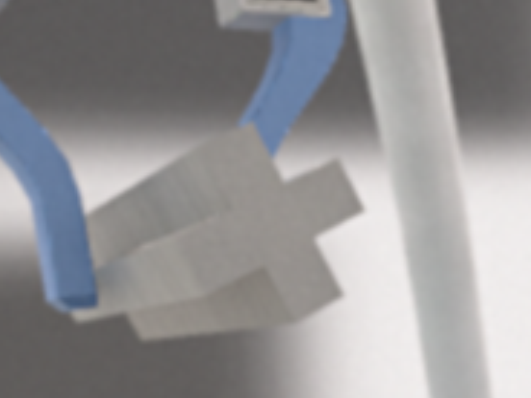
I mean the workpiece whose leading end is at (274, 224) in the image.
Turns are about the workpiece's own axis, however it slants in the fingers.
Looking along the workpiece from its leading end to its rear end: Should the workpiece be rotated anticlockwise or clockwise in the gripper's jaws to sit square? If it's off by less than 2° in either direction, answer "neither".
Clockwise
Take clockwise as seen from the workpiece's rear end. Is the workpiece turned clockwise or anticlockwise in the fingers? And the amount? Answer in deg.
22° clockwise
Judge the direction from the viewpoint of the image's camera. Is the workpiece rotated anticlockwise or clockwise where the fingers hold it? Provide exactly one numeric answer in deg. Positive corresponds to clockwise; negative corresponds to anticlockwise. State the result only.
-22
